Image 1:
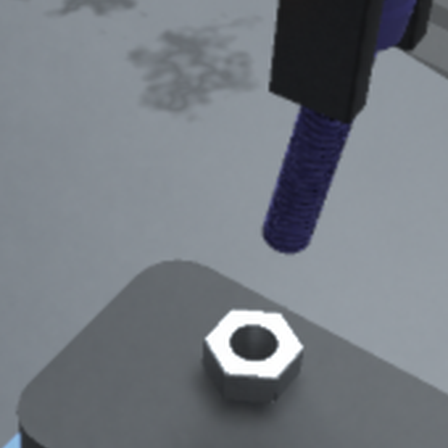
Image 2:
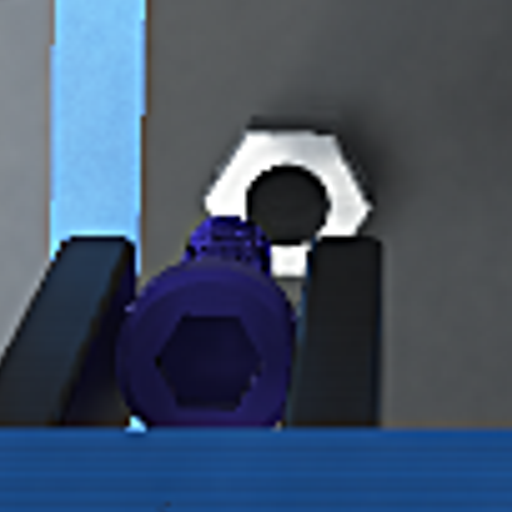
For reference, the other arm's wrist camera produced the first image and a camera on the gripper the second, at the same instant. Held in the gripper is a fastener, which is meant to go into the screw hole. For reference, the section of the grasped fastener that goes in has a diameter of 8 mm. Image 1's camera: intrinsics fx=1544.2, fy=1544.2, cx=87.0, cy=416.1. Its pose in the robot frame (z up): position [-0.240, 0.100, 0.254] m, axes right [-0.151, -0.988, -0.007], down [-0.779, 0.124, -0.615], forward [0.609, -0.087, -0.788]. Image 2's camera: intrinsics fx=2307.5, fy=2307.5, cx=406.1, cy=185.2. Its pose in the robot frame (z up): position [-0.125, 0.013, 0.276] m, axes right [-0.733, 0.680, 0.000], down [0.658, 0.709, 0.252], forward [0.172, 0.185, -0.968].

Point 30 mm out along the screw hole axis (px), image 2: [269, 297]
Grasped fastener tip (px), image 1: [285, 235]
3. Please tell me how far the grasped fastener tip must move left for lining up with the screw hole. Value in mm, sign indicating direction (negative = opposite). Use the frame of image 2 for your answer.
-4.2
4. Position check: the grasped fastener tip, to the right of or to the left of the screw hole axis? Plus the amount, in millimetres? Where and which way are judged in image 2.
Left, 4.2 mm
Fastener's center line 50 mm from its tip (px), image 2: [210, 353]
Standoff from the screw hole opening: 23.0 mm
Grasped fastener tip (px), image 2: [229, 257]
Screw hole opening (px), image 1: [253, 342]
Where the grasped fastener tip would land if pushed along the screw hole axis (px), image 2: [246, 191]
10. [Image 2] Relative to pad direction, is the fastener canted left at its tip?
Yes
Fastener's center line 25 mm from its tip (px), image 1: [321, 129]
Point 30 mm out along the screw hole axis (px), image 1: [269, 214]
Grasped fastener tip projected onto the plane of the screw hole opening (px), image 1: [273, 331]
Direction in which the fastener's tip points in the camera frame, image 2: [-0.05, -0.10, 0.99]
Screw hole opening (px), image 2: [287, 205]
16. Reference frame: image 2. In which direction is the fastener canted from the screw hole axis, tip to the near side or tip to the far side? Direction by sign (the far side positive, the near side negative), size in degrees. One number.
+9
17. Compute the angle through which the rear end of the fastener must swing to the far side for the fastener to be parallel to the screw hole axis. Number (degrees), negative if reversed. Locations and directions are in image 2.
+9
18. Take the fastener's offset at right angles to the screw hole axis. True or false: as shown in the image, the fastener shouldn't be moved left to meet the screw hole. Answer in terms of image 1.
False
